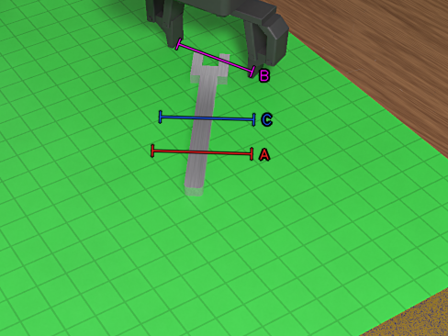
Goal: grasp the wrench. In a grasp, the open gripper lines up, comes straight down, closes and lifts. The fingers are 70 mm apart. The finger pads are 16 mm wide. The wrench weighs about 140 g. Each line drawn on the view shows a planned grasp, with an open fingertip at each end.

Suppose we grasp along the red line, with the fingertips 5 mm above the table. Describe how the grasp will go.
It's held firmly, and lifts cleanly.
